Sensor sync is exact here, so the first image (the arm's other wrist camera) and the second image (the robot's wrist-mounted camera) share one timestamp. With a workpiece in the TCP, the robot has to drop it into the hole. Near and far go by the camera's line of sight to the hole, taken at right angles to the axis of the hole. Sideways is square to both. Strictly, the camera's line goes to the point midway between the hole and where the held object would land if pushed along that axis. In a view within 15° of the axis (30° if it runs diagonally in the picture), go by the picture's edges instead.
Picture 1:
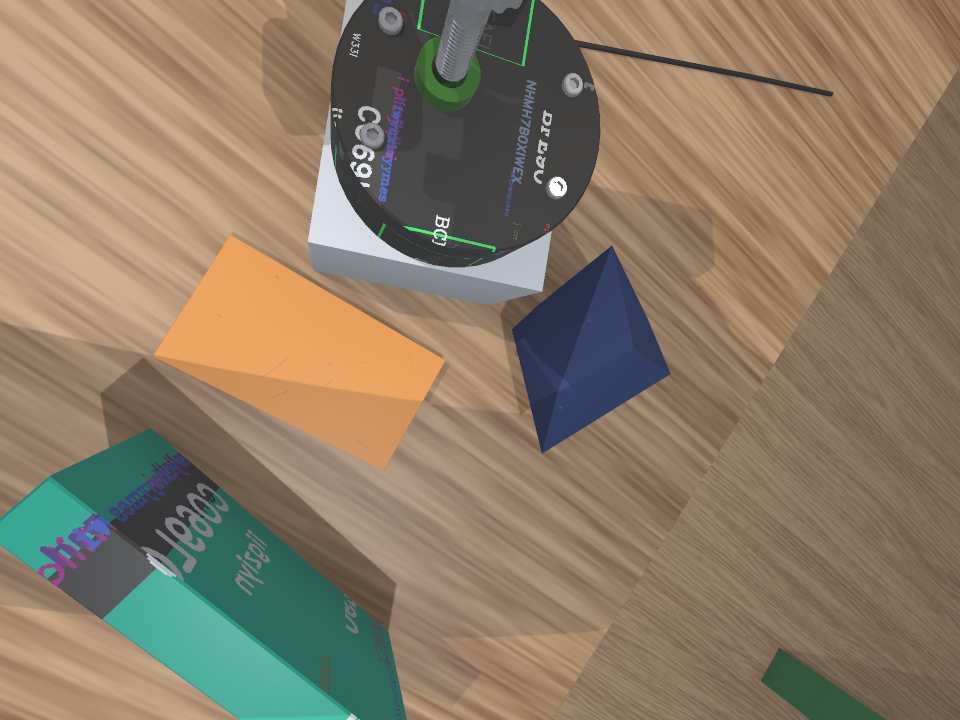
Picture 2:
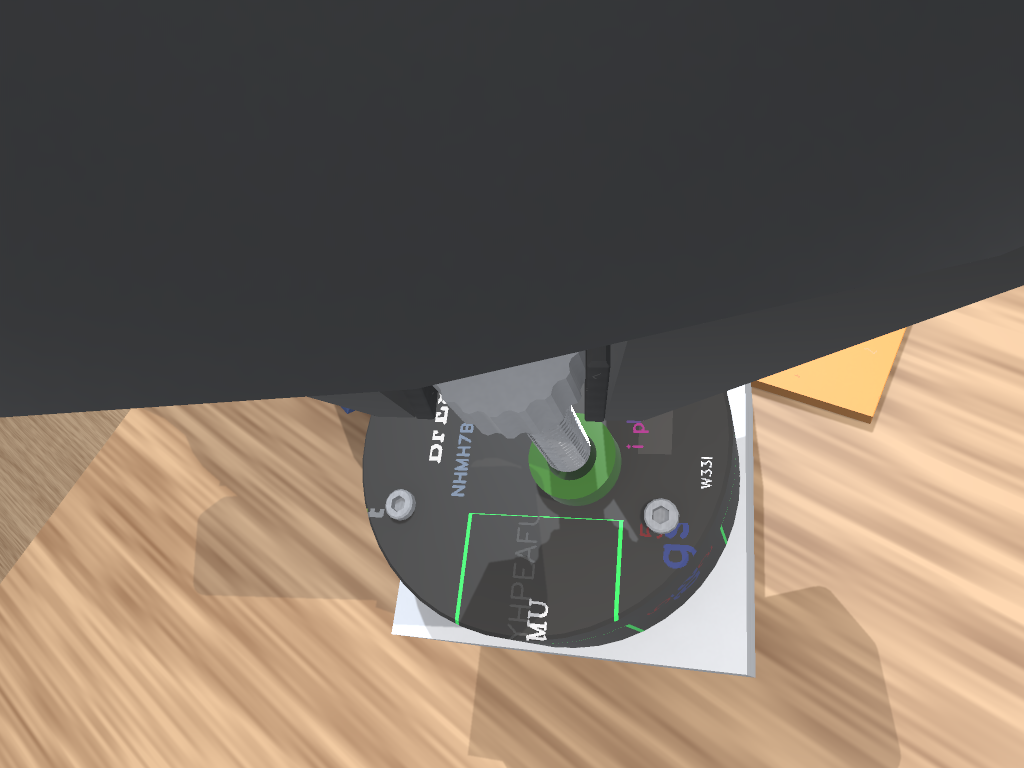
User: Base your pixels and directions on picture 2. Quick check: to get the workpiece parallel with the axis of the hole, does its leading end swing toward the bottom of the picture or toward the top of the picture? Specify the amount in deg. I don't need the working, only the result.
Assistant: up, 1°
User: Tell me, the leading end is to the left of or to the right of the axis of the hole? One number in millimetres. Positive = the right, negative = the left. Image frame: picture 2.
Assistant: 0
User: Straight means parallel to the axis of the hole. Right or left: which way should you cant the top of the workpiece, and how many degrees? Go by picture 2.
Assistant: Left, 4 degrees
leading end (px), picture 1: [451, 65]
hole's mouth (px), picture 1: [449, 69]
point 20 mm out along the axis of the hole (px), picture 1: [473, 15]
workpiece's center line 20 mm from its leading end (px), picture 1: [469, 9]
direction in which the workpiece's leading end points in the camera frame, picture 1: [-0.22, -0.05, 0.97]
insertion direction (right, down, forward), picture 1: [-0.29, -0.04, 0.96]
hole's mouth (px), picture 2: [571, 455]
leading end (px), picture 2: [568, 450]
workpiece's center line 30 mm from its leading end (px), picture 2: [524, 380]
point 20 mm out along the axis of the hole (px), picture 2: [536, 416]
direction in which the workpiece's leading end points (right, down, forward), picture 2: [0.26, 0.39, 0.88]
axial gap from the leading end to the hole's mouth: 2 mm
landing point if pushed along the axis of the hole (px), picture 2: [571, 453]
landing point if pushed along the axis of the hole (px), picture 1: [449, 69]
